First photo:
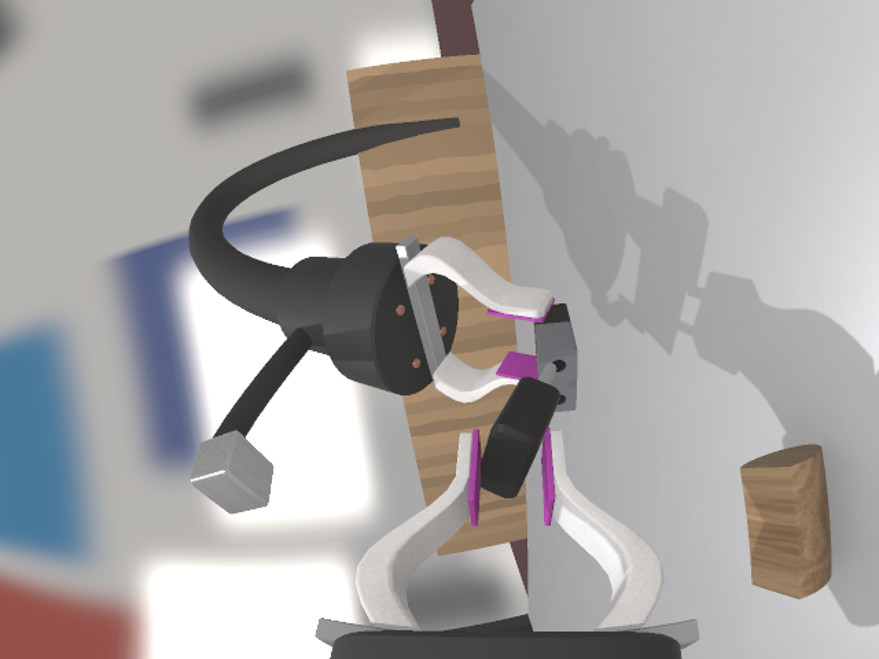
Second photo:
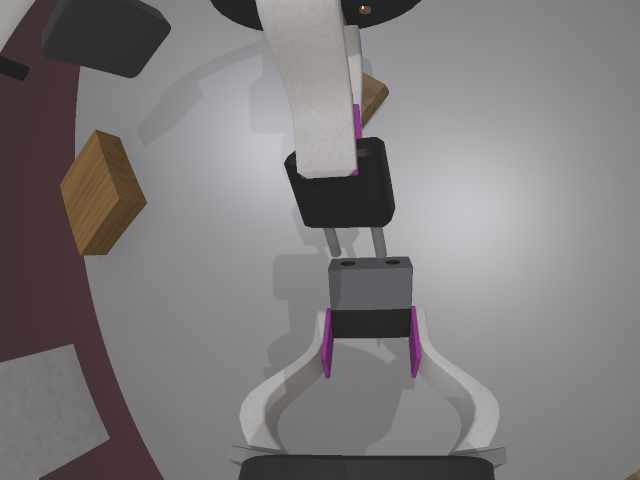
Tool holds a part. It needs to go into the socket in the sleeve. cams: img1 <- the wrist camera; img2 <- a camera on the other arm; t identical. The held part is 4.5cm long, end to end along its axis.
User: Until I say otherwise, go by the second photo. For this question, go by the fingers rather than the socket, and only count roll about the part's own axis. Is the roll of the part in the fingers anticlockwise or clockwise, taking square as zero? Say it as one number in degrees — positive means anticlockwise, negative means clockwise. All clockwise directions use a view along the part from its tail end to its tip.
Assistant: -14

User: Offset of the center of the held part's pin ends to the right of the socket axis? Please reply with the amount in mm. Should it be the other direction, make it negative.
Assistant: -5

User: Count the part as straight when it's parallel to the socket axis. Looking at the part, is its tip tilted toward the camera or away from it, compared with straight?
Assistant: away

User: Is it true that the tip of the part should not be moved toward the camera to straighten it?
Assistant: No

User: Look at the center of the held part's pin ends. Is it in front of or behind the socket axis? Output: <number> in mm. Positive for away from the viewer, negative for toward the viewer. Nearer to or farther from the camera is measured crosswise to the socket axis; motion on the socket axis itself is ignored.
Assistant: -6

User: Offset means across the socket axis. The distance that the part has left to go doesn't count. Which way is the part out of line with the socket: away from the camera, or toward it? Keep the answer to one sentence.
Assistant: It is out of line toward the camera.

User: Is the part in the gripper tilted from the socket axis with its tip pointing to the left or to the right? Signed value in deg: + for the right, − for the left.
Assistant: 8

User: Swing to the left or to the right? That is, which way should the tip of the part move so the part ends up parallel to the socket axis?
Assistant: left

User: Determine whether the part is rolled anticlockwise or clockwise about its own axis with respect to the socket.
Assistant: clockwise

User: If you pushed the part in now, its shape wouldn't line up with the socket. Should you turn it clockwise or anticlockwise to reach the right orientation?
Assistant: Turn it anticlockwise.
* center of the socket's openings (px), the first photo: (558, 383)
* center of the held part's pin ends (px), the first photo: (544, 385)
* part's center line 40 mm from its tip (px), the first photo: (508, 457)
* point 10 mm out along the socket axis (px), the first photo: (561, 401)
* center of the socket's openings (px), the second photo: (370, 262)
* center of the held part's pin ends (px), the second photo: (358, 255)
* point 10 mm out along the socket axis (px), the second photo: (369, 239)
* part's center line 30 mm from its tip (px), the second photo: (342, 187)
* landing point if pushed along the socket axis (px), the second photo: (359, 267)
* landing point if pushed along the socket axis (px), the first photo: (543, 376)

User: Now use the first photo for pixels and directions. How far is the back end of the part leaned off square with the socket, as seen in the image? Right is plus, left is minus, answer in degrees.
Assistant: -20°

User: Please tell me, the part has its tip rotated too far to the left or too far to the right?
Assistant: Too far to the right.
